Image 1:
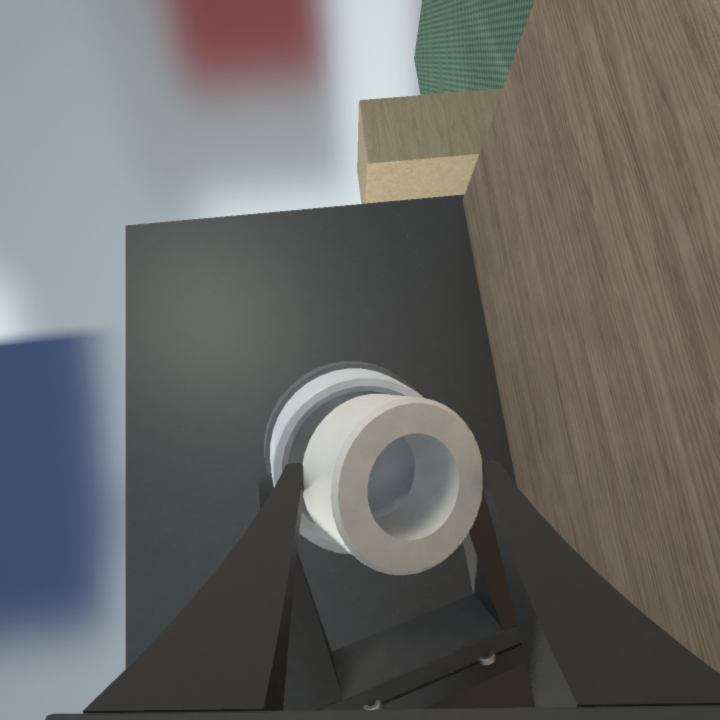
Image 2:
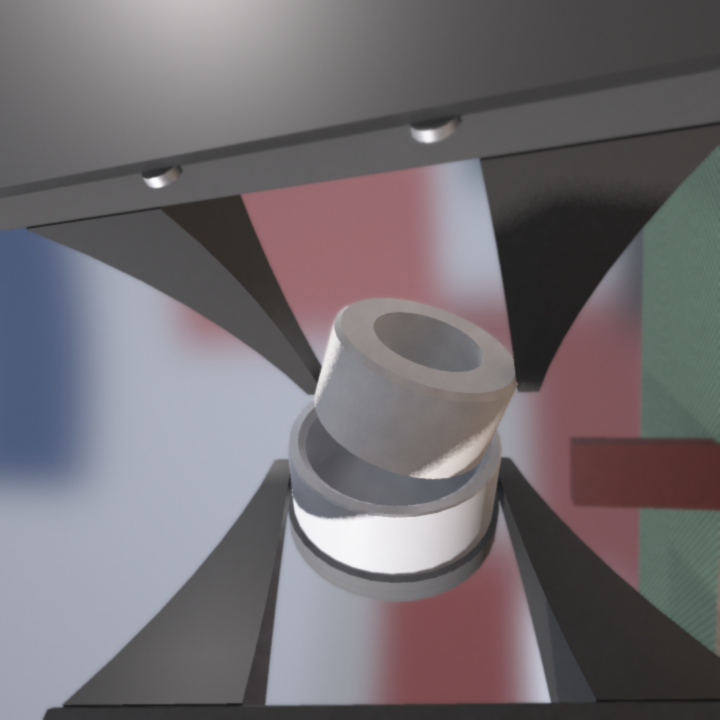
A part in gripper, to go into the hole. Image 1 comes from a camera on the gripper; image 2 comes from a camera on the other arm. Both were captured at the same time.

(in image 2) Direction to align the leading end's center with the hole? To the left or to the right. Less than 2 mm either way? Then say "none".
none

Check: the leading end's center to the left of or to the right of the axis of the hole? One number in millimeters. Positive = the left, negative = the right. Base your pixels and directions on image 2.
-2

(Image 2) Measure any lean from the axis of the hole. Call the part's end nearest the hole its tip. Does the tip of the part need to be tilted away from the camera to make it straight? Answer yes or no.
yes

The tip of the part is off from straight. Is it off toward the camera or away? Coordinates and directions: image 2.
toward

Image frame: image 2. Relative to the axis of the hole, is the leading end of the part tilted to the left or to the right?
left

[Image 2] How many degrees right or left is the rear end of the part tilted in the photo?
15° right.

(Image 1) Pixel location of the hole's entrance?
(364, 467)

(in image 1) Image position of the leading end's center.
(375, 471)

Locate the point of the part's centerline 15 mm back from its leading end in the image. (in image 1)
(404, 482)

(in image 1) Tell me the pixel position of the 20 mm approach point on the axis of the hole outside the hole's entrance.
(382, 493)

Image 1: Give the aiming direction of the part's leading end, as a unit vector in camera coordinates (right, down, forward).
[-0.42, 0.01, 0.91]

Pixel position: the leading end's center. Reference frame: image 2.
(401, 415)

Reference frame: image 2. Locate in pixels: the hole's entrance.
(393, 434)

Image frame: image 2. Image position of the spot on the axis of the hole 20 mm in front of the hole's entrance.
(395, 359)

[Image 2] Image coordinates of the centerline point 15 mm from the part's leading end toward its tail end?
(422, 358)

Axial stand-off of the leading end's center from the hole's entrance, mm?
5 mm

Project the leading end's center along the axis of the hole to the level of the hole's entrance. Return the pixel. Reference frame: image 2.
(400, 434)

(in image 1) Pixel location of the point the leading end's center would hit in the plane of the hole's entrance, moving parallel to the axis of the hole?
(370, 465)

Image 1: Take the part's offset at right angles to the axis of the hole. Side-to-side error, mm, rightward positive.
2 mm

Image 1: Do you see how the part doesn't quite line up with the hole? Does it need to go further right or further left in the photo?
It needs to go further left.

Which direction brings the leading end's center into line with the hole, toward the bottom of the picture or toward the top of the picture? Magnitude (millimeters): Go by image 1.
0 mm
